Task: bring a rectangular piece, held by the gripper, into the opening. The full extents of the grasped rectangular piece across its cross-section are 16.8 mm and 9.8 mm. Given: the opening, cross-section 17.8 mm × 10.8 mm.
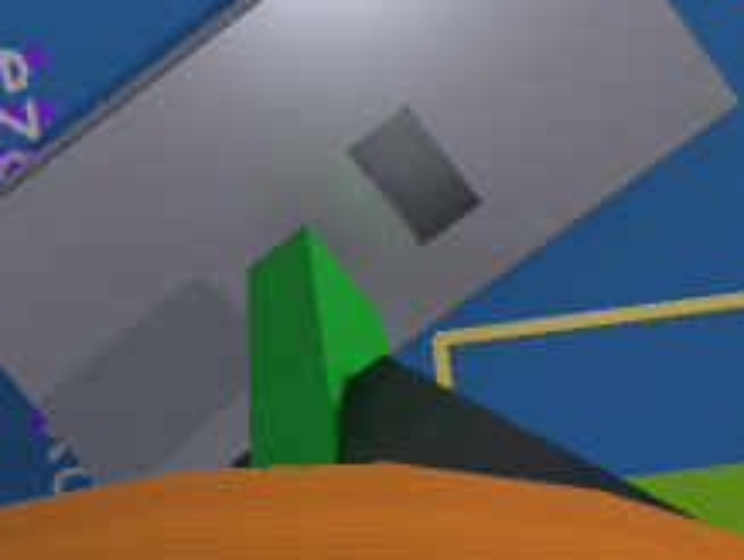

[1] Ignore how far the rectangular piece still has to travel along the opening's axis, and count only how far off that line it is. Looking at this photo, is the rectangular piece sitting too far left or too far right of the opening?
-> It's sitting too far left.
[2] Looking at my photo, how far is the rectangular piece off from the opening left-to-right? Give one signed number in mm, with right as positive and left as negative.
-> -14 mm
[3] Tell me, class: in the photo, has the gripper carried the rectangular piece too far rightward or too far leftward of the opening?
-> It has carried it too far leftward.
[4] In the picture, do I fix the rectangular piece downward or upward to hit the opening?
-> Fix it upward in the picture.
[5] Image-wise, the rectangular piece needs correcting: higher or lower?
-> Higher
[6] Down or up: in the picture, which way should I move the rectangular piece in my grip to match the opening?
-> up
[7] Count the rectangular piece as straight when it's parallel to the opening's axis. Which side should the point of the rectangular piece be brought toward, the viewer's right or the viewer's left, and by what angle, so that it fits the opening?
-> The viewer's right, 4°
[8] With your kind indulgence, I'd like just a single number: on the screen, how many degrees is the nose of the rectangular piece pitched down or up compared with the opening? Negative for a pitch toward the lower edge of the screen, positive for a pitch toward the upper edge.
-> +6°
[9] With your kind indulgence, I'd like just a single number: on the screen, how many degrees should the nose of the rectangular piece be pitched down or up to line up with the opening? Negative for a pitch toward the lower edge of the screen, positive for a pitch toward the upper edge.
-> -6°
